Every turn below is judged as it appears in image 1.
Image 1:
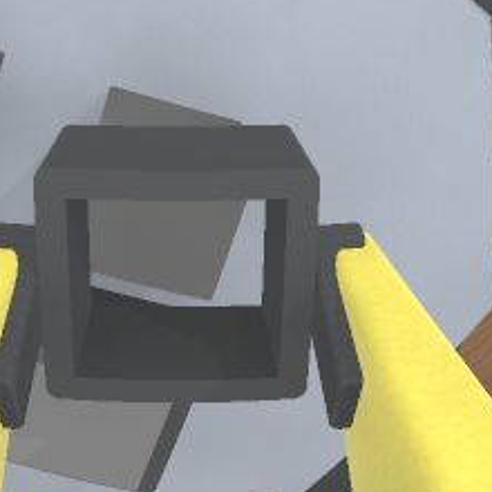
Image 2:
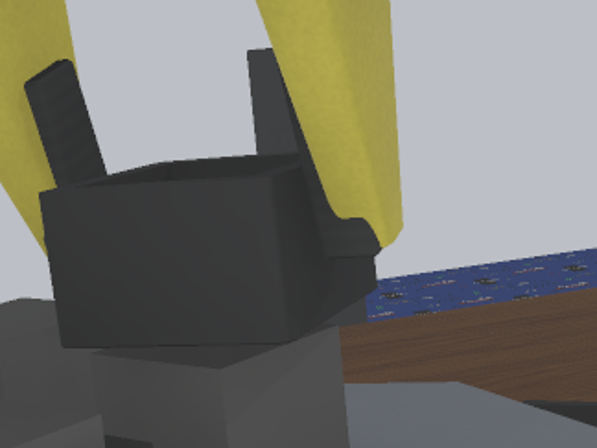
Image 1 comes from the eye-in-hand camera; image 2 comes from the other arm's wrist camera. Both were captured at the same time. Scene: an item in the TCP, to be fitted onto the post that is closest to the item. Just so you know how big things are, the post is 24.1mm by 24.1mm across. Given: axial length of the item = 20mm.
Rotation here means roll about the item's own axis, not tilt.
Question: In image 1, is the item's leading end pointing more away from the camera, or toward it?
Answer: Away
